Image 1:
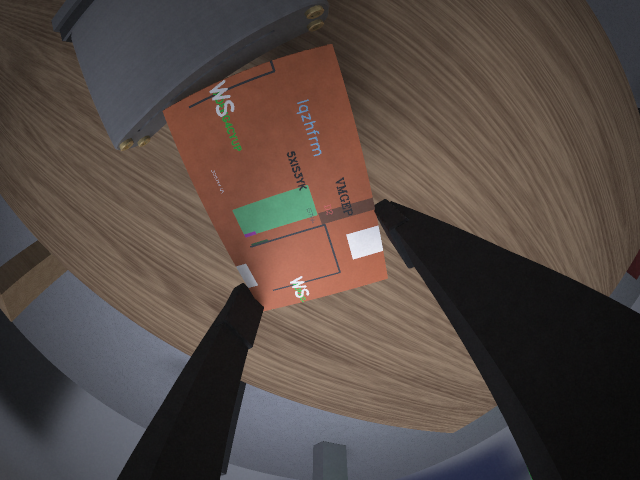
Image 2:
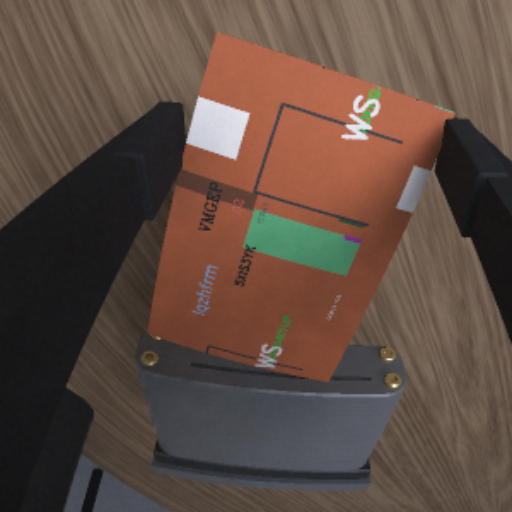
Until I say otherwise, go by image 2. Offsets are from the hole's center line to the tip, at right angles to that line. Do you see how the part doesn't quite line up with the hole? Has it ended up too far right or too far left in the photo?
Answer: It's ended up too far left.
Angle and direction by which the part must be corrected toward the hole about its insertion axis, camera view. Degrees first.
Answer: 2° counterclockwise
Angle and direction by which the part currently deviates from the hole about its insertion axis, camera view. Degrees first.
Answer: 2° clockwise
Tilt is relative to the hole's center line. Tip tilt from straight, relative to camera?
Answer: 6° toward the camera.
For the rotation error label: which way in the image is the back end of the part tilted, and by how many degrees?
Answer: Right, 11°
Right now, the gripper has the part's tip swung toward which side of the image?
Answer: Left
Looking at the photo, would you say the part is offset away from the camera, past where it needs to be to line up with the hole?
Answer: No
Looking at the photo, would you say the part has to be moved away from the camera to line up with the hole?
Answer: Yes
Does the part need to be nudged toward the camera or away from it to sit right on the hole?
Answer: Away from it
